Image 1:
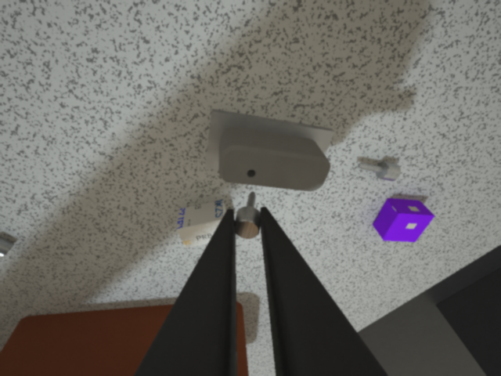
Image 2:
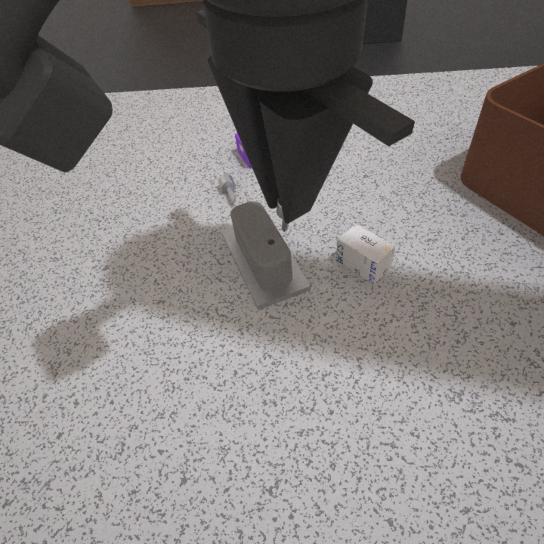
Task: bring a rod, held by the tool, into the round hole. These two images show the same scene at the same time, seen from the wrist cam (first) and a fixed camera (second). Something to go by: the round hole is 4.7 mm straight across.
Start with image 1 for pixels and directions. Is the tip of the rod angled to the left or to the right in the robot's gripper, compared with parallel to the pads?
Right

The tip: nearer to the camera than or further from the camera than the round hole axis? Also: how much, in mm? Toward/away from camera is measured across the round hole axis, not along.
Further, 10.9 mm

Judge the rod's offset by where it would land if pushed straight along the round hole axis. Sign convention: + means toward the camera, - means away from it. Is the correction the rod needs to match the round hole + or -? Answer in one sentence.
The correction is +.
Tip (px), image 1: (252, 193)
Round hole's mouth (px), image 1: (251, 173)
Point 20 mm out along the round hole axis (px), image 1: (255, 196)
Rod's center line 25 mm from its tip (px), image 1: (247, 224)
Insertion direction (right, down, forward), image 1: [-0.11, -0.58, 0.81]
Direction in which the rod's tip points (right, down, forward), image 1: [0.11, -0.58, 0.81]
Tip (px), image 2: (284, 230)
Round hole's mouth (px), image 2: (271, 241)
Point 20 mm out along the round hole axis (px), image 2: (268, 218)
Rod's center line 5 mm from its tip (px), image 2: (285, 225)
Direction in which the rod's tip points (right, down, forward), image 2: [-0.04, 0.50, 0.87]
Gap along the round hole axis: 3.1 mm
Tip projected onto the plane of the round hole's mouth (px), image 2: (284, 233)
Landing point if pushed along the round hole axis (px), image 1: (252, 190)
